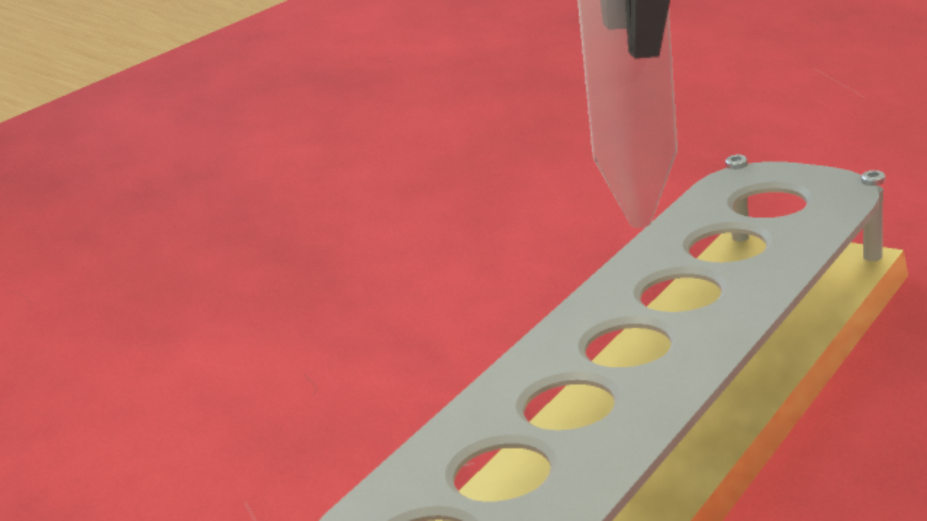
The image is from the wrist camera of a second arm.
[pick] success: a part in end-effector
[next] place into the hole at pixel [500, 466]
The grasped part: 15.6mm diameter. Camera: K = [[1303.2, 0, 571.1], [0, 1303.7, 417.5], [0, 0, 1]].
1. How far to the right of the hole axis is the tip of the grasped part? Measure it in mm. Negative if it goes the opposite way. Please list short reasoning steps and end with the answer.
Tip at [640, 223], hole at [500, 466]
Gap along the axis ≈ 36.7 mm
Pushed straight in, it lands at [657, 387]
Its miss has a component of 166.0 px to the right
Scale that way ≈ 5.06 px/mm
Offset = 166.0 / 5.06 = 32.8 mm
So: 32.8
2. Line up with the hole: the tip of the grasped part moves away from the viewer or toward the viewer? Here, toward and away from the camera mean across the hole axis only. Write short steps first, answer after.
Tip at [640, 223], hole at [500, 466]
Gap along the axis ≈ 36.7 mm
Pushed straight in, it lands at [657, 387]
Its miss has a component of 56.5 px away from the viewer
Scale that way ≈ 2.82 px/mm
Offset = 56.5 / 2.82 = 20.0 mm
So: Toward
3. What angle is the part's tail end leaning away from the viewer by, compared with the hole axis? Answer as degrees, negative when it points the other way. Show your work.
Tip at [640, 223]
30 mm back along its center line: [628, 66]
If it were straight, that would be at [624, 68]
The difference has a component of 2.4 px away from the viewer
At about 1.93 px/mm, that's 2.4 / 1.93 = 1.2 mm
Its tail end leans asin(1.2 / 30) = 2° that way, so its tip points toward the viewer
So: 2
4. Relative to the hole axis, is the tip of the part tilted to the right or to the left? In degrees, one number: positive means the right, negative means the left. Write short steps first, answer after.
Tip at [640, 223]
30 mm back along its center line: [628, 66]
If it were straight, that would be at [624, 68]
The difference has a component of 4.3 px to the right
At about 5.68 px/mm, that's 4.3 / 5.68 = 0.8 mm
Its tail end leans asin(0.8 / 30) = 2° that way, so its tip points to the left
So: -2
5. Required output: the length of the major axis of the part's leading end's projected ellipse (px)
21 px
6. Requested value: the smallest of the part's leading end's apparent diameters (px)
8 px
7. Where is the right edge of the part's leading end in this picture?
[650, 222]
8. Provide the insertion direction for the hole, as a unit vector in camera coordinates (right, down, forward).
[0.12, 0.83, 0.55]
